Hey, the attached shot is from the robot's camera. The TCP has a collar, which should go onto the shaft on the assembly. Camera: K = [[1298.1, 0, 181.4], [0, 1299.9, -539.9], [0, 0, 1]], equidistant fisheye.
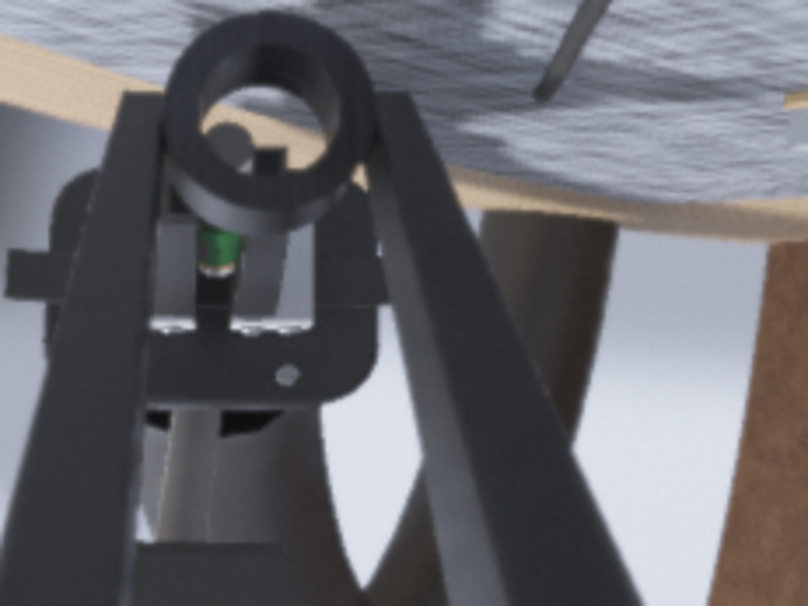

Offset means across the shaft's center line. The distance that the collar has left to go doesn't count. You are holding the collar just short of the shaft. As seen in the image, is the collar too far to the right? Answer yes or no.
Yes

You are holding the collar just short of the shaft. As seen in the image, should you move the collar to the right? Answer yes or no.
No
